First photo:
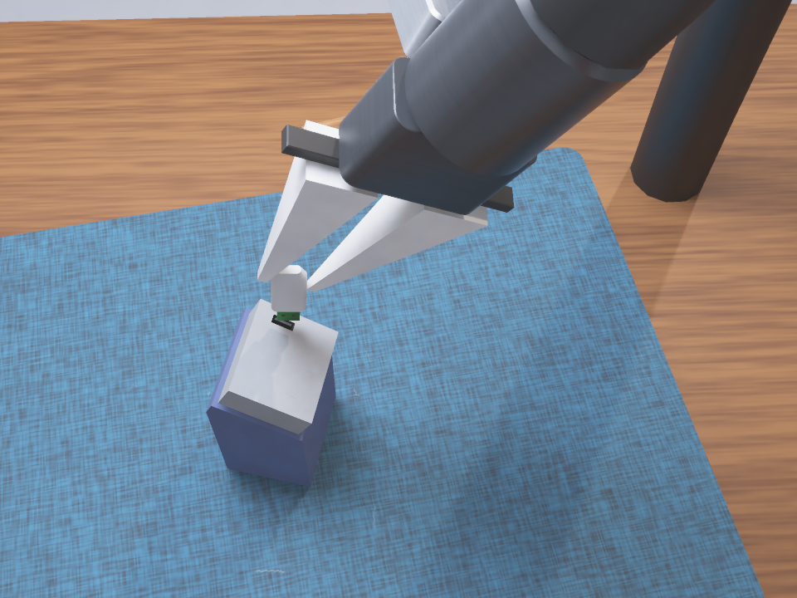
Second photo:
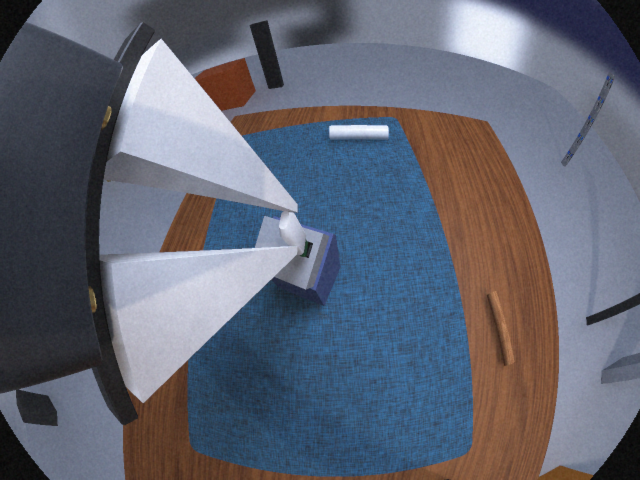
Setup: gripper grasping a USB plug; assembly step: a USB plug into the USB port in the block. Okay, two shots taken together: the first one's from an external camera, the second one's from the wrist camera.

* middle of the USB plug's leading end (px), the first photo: (288, 317)
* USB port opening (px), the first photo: (283, 322)
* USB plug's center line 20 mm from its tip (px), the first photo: (288, 298)
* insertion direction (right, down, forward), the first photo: [-0.42, 0.40, 0.82]
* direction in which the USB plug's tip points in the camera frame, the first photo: [-0.10, 0.50, 0.86]
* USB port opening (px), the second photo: (308, 249)
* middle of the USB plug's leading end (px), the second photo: (304, 249)
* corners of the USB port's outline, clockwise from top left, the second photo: (307, 241), (313, 243), (308, 258), (302, 256)
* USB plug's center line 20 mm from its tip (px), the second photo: (297, 239)
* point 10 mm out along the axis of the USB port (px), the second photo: (303, 249)
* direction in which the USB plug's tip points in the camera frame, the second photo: [0.18, 0.40, 0.90]
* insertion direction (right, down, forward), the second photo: [0.28, 0.10, 0.95]
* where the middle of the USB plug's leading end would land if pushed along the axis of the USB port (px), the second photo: (307, 249)
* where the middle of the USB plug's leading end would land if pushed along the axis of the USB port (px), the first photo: (283, 323)
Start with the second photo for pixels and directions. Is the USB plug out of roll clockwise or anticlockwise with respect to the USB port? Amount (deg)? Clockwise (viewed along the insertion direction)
anticlockwise, 16 deg
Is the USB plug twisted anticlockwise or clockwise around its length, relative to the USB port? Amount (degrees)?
anticlockwise, 16 deg
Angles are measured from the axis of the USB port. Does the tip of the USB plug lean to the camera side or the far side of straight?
It leans to the far side, by 3°.
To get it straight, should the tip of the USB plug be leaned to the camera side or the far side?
Lean it 3° to the camera side.
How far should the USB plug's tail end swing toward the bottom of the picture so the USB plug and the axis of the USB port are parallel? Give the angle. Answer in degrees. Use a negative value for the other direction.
19
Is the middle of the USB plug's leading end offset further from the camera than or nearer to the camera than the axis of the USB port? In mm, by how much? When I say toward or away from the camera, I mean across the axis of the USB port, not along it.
further, 0.1 mm
